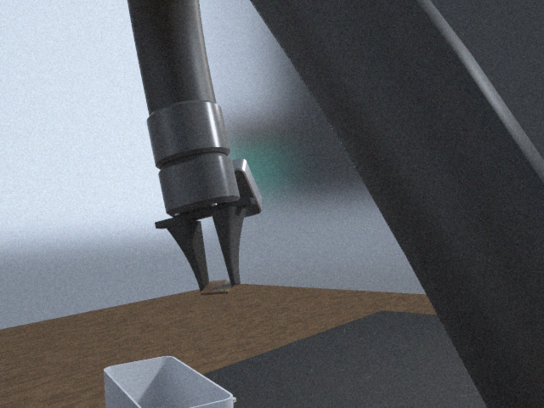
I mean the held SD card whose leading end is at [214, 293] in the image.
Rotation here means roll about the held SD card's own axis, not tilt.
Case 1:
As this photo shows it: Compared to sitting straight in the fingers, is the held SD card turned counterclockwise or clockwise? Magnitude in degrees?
clockwise, 8.4°

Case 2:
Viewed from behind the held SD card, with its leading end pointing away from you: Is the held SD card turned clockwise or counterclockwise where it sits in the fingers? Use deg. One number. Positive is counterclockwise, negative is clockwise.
8.4

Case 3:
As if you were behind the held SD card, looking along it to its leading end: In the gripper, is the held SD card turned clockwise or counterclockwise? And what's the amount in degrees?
counterclockwise, 8.4°
